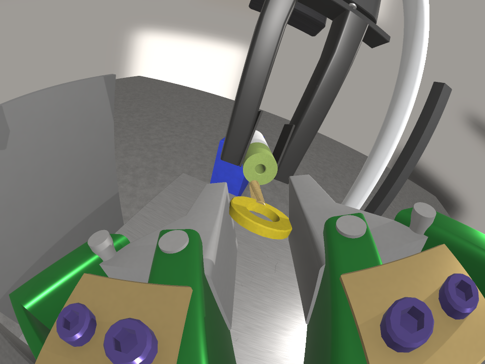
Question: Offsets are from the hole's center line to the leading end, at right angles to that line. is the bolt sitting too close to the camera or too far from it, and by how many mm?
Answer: too close to the camera, 2 mm

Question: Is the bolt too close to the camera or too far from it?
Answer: Too close

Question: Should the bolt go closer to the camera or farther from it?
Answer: Farther

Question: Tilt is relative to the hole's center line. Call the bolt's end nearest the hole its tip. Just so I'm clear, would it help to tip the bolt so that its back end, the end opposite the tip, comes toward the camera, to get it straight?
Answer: No

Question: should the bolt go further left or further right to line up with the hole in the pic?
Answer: further right
